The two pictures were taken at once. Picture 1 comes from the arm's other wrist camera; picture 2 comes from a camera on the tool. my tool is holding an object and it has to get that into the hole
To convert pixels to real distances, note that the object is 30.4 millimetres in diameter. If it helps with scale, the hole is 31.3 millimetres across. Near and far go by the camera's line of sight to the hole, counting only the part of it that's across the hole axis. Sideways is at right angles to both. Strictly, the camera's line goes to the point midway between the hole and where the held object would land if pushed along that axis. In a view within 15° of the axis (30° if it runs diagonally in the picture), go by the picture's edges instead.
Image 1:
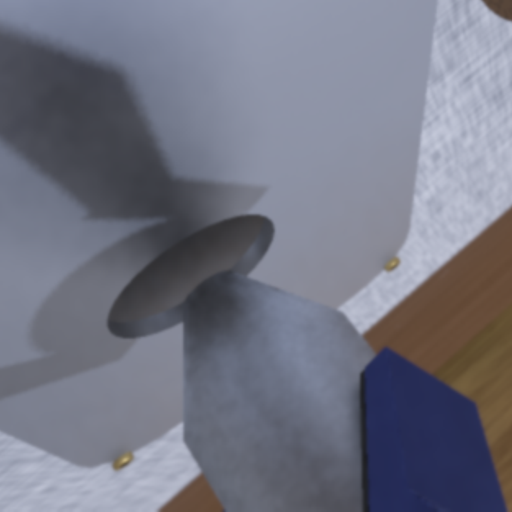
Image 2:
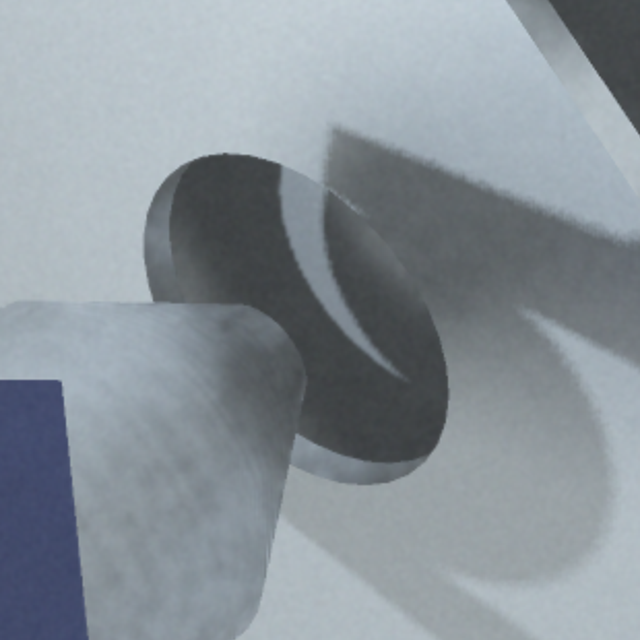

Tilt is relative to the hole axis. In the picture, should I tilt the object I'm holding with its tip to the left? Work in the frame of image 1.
No

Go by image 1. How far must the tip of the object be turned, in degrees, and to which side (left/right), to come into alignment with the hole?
2 degrees, right

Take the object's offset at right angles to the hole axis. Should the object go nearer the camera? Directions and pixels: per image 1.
No

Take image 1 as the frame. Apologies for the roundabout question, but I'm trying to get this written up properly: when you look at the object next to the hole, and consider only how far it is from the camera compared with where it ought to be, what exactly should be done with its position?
Move it farther from the camera

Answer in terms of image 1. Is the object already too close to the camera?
Yes
